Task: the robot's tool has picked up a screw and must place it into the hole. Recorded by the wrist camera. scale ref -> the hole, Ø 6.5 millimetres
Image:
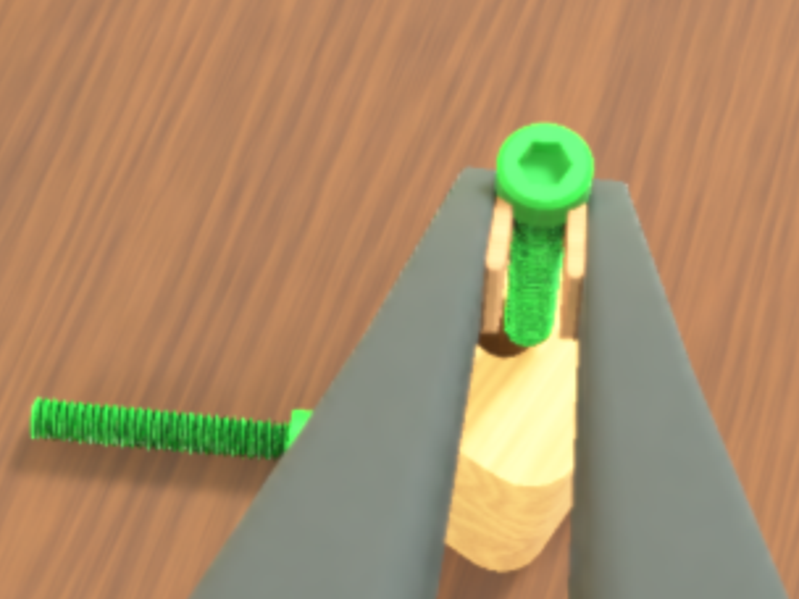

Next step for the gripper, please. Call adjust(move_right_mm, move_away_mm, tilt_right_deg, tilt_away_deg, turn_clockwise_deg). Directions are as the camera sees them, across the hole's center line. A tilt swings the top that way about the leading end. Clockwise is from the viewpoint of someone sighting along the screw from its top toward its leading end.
adjust(-2.4, 0.0, 3, 0, 0)

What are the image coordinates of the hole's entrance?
x=503, y=327

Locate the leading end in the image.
x=529, y=325

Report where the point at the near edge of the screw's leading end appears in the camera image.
x=524, y=347

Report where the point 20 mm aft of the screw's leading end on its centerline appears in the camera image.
x=537, y=237

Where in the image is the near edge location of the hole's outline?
x=496, y=357

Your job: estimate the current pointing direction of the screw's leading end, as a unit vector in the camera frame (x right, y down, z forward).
[0.03, 0.39, 0.92]

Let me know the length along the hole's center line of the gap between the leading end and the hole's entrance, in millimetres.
2

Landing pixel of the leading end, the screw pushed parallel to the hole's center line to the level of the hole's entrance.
x=527, y=333
